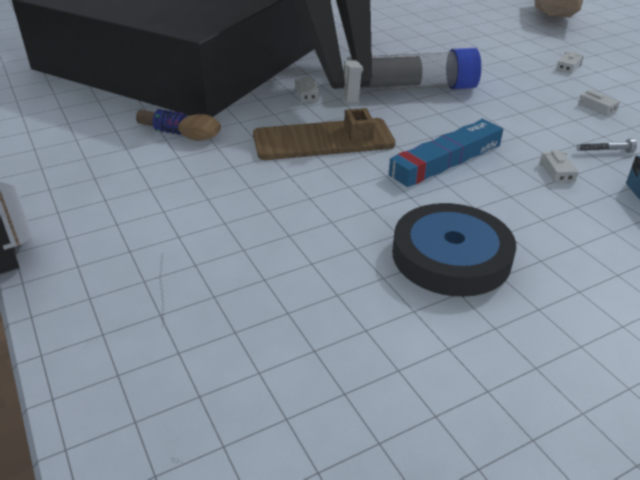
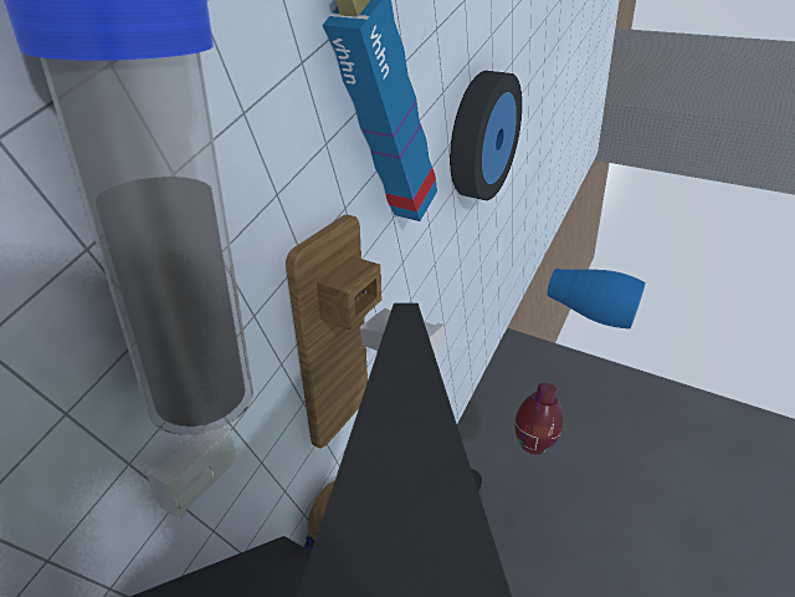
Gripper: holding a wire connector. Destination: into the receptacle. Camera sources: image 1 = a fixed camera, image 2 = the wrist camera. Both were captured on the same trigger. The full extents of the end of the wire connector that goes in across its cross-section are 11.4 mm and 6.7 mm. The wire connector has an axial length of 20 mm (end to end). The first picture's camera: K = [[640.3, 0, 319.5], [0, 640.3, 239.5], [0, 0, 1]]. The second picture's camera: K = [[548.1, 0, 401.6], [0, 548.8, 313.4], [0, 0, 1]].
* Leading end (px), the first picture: [350, 99]
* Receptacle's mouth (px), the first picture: [359, 115]
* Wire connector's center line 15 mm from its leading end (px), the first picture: [352, 72]
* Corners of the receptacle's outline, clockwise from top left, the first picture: [350, 111], [363, 110], [368, 119], [355, 120]
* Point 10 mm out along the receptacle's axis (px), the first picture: [360, 98]
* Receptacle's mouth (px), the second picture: [366, 296]
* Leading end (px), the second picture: [373, 326]
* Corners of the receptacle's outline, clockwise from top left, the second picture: [354, 296], [376, 277], [377, 297], [355, 316]
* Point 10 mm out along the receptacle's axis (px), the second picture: [395, 306]
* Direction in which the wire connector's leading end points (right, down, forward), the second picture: [-0.80, -0.27, 0.53]
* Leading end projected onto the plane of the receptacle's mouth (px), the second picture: [354, 319]
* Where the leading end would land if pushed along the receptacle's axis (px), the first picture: [349, 110]

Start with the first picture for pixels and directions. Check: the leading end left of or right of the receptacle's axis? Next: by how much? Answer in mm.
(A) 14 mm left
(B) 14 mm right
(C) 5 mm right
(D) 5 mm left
D

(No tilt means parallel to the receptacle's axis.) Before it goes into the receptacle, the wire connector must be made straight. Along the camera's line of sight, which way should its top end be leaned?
Toward the camera

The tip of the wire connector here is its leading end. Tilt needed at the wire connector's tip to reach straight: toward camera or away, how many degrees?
Away, 7°

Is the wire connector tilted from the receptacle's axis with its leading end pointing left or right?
Left

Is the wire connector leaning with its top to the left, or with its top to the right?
Top to the right

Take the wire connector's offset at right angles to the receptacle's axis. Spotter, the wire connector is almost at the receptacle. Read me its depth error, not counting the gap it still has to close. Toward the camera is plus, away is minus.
-5 mm

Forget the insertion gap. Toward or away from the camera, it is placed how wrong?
Too far away from the camera
